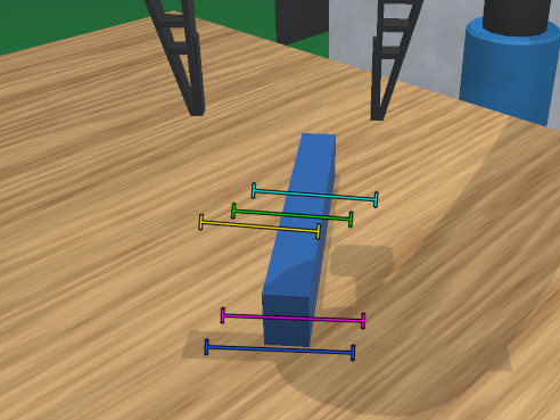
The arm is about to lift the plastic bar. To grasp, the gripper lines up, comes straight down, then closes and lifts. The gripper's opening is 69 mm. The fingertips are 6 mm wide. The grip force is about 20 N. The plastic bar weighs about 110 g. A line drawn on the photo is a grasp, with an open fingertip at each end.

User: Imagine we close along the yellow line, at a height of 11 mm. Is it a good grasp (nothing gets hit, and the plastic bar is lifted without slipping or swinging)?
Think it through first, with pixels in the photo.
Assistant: Open fingertips: (200, 222) and (318, 231)
Way in: a finger hits the plastic bar at (320, 201).
Answer: No.
